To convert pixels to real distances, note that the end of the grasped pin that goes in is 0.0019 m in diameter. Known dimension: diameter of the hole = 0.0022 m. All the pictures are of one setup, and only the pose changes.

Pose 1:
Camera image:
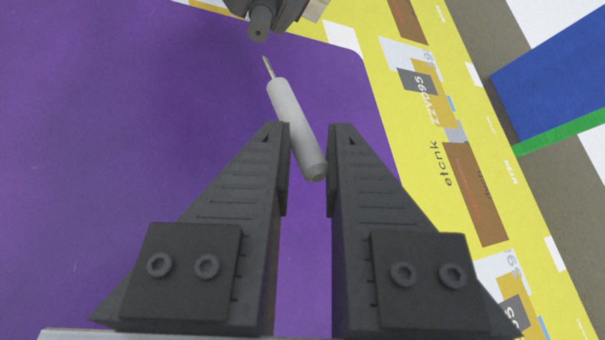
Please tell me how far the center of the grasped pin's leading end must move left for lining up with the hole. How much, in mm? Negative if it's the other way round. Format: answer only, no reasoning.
4
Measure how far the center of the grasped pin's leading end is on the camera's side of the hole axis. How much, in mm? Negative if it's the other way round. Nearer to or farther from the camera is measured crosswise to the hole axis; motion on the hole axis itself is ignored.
0
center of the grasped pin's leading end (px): (262, 54)
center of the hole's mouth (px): (257, 33)
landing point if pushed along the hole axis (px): (266, 35)

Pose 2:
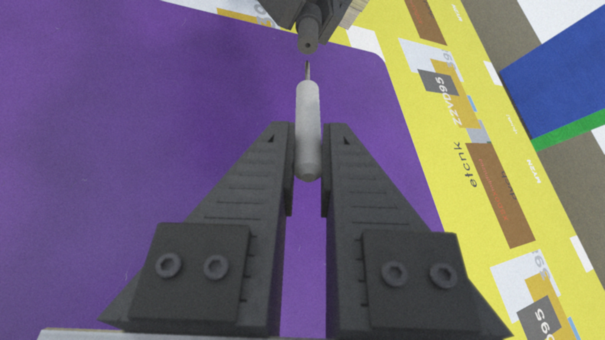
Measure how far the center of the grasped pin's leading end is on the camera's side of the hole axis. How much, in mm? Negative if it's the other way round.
-1
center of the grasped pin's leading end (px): (307, 60)
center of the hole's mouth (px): (307, 45)
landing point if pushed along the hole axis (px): (307, 47)

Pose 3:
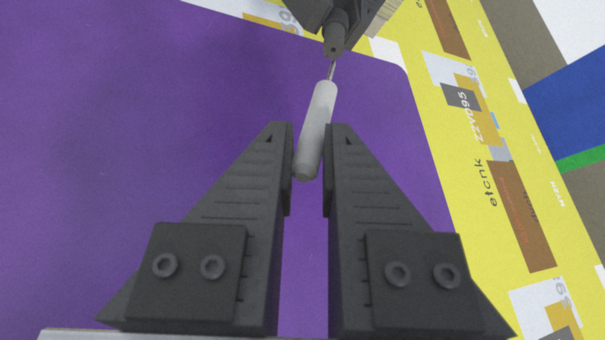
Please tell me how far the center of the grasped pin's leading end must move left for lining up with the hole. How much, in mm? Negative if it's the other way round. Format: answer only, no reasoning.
1
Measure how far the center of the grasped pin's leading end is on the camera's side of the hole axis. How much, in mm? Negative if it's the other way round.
0
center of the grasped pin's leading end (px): (334, 59)
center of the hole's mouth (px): (333, 49)
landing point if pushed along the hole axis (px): (335, 50)

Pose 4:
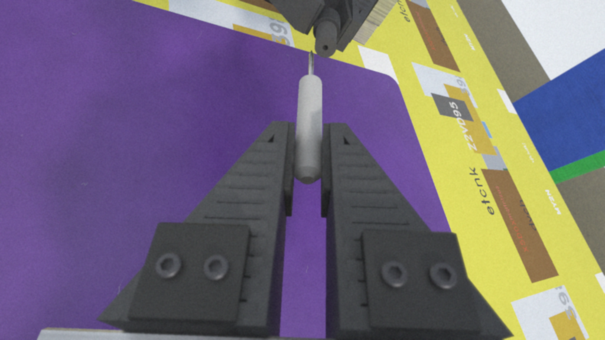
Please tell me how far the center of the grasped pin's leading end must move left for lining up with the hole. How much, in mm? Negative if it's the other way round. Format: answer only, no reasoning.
-5
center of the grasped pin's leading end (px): (311, 50)
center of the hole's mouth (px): (325, 47)
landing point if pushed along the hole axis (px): (311, 46)
